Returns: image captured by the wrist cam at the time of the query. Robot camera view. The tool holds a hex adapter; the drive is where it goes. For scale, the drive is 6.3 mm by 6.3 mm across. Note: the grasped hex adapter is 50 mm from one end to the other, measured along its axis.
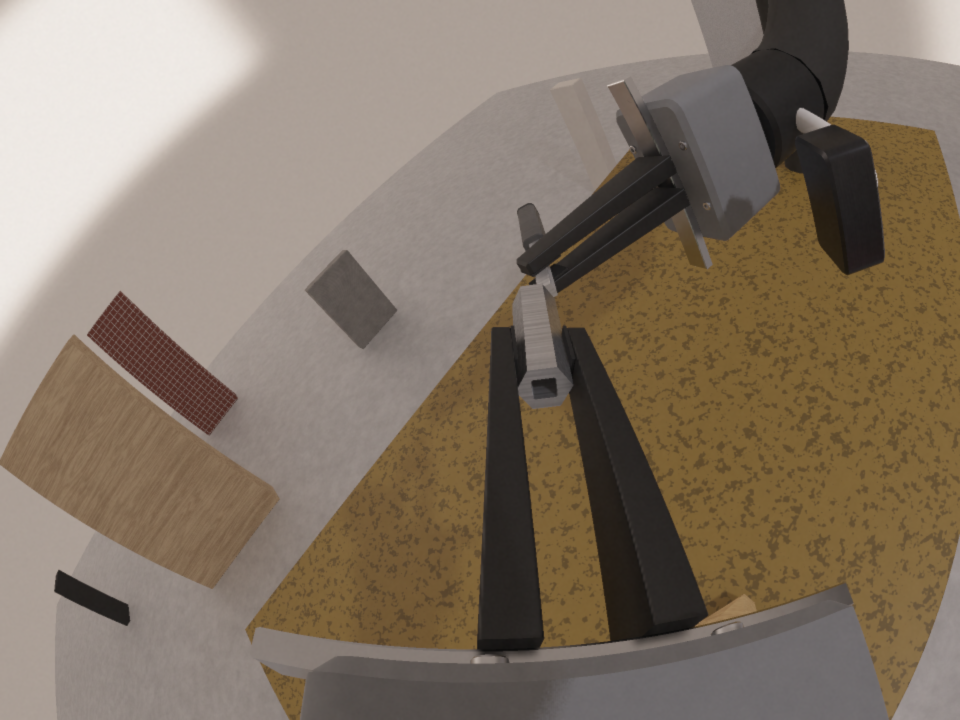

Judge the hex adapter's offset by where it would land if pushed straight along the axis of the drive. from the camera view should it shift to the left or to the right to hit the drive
to the right

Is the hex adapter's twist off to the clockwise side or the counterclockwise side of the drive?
clockwise

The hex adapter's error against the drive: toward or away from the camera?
Toward

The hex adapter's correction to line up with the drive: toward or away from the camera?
Away

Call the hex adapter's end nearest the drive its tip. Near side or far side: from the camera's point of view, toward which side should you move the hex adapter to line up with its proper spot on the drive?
Far side
